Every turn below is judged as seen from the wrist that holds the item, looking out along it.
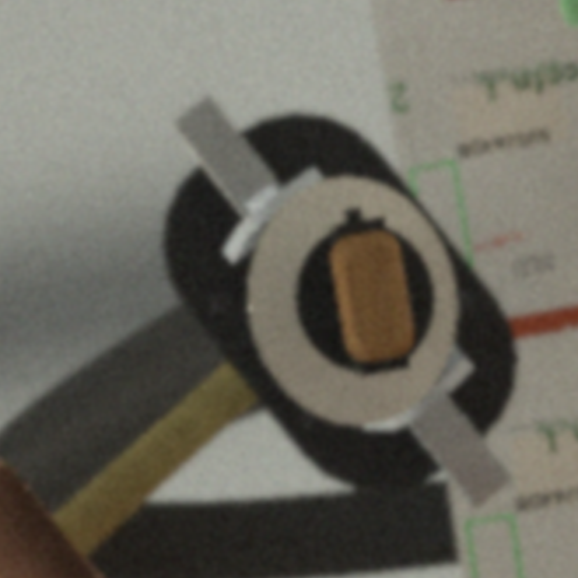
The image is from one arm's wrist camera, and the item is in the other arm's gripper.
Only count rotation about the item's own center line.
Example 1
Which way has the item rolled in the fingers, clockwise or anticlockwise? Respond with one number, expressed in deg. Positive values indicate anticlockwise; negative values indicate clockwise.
29

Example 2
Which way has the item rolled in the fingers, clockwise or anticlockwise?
Anticlockwise

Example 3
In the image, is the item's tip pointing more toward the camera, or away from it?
Toward
